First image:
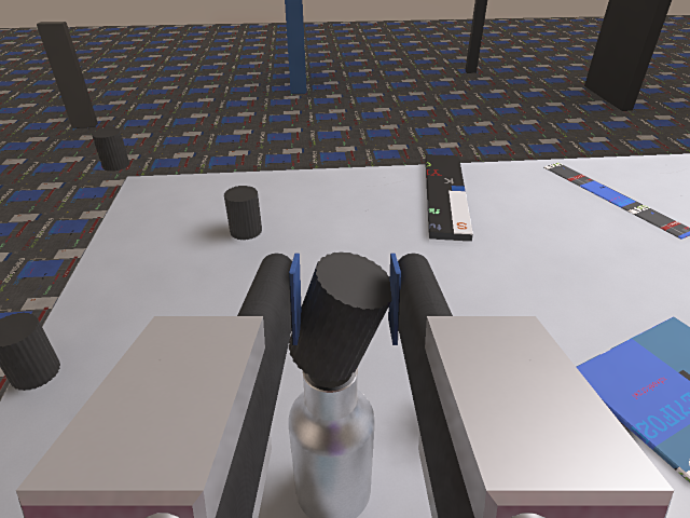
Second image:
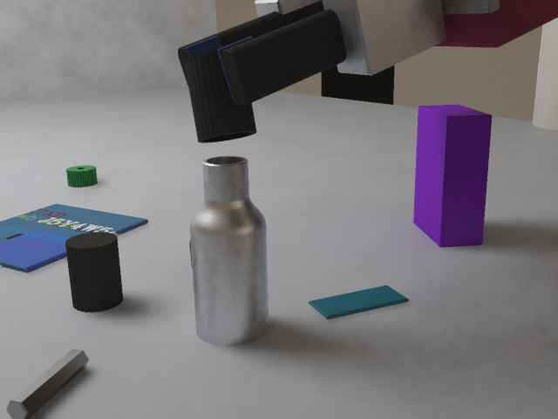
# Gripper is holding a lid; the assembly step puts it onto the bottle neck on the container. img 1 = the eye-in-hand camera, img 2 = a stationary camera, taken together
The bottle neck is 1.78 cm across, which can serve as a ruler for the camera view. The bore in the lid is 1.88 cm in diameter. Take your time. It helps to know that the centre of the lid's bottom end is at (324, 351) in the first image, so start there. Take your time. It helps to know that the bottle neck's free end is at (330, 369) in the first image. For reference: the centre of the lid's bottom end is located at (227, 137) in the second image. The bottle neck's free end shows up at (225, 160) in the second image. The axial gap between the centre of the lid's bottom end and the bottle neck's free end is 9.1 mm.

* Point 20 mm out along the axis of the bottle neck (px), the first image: (329, 324)
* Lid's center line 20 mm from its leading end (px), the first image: (344, 305)
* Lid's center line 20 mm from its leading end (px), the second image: (218, 85)
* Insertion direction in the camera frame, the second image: [0.02, 0.96, 0.28]
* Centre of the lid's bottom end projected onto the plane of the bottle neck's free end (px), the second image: (228, 160)
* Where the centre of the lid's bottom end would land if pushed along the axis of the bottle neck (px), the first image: (325, 370)

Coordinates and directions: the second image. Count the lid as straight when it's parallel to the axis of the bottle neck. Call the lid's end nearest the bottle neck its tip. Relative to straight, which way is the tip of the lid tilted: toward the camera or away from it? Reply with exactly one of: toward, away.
toward

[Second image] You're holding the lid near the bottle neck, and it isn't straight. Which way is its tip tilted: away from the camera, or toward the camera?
toward

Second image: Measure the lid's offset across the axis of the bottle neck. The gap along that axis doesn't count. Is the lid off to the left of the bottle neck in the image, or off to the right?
It's off to the right.

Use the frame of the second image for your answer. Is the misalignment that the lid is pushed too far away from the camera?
No

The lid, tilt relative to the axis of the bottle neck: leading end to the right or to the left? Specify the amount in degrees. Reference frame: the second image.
7.3° right

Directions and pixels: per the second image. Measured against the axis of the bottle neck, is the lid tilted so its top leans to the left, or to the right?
Left
